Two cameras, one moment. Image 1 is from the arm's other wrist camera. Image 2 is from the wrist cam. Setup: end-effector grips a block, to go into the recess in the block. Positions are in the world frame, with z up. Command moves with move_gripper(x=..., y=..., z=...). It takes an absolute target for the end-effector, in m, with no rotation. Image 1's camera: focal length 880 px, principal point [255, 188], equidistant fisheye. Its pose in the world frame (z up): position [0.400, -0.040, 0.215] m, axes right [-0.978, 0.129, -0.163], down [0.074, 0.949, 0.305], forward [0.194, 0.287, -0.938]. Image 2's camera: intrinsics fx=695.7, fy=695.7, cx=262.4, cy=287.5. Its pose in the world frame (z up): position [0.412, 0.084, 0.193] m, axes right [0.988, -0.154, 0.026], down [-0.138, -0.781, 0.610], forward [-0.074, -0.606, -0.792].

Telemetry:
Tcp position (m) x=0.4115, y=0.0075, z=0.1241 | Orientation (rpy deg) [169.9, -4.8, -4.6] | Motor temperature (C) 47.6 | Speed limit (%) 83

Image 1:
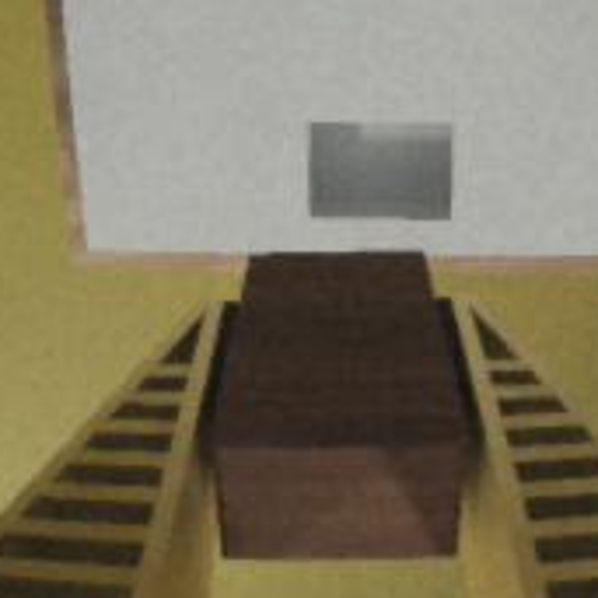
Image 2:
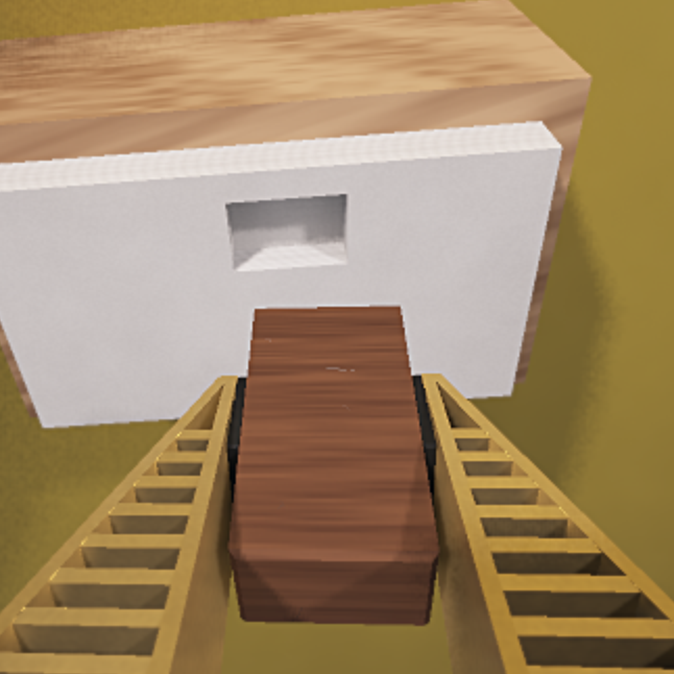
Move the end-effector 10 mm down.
move_gripper(x=0.4115, y=0.0075, z=0.1141)
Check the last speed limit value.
83%
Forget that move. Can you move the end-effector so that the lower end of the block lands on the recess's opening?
move_gripper(x=0.4067, y=0.0022, z=0.0840)
